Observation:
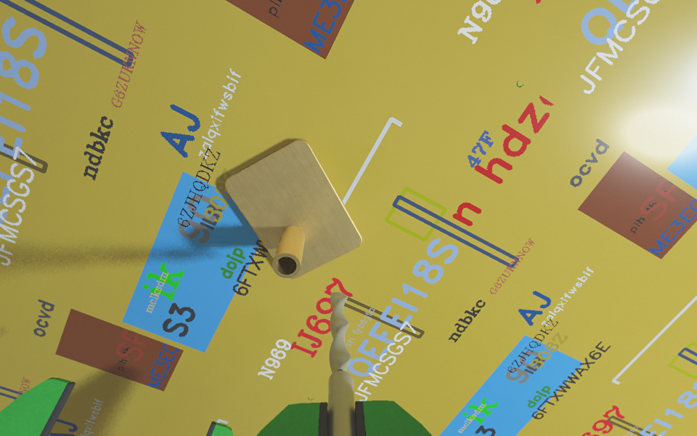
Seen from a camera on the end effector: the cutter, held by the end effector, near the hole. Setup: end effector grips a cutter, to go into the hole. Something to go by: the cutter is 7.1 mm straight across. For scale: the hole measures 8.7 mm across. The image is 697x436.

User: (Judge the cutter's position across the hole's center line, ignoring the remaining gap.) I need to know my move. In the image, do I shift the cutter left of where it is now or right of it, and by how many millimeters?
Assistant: Left of it, 23 mm

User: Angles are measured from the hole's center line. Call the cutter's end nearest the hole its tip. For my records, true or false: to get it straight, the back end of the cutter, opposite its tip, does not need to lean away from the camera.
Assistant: False

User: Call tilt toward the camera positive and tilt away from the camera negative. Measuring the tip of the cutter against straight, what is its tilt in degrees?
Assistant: -2°

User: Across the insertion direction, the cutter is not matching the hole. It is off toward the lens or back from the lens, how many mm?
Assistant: Back from the lens, 6 mm.
